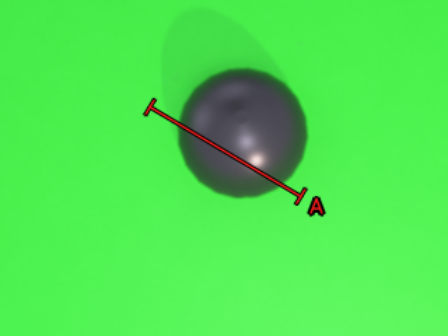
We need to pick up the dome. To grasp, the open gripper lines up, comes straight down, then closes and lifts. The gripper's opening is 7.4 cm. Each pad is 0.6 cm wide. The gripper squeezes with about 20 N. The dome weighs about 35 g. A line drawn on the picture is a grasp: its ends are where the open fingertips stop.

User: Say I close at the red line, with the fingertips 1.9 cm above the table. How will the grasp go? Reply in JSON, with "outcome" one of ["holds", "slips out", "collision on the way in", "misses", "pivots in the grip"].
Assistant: {"outcome": "slips out"}
